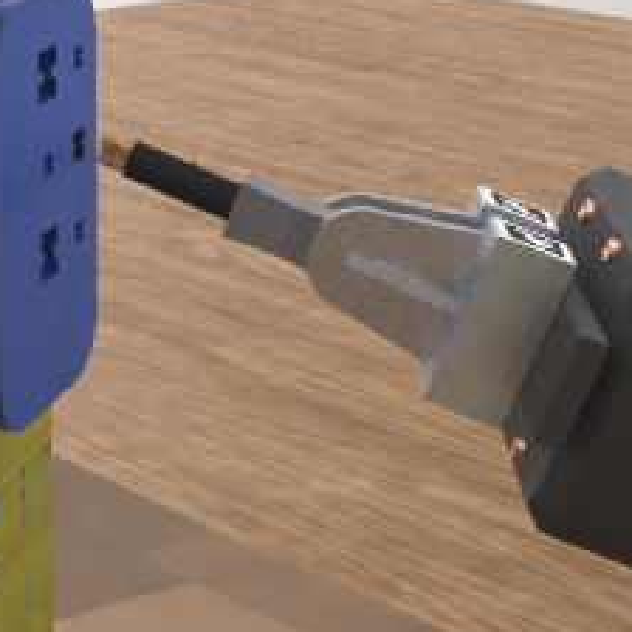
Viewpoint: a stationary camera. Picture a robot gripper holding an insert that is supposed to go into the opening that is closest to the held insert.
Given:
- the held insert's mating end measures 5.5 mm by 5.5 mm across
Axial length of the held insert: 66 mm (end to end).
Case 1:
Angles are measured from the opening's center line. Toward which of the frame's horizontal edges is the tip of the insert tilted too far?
Toward the top edge

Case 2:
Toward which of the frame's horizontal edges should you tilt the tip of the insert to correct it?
Toward the bottom edge

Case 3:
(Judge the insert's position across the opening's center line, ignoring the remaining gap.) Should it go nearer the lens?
Yes

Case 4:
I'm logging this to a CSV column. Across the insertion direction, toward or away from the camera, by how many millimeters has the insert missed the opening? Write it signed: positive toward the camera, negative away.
-4.6

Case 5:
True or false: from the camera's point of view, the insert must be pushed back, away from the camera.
False

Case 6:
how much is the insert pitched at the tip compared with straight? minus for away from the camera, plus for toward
+6°

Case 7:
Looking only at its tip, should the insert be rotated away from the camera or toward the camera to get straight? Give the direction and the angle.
Away from the camera, 6°

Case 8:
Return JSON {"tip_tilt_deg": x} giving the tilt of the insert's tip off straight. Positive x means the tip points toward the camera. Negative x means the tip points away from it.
{"tip_tilt_deg": 6}
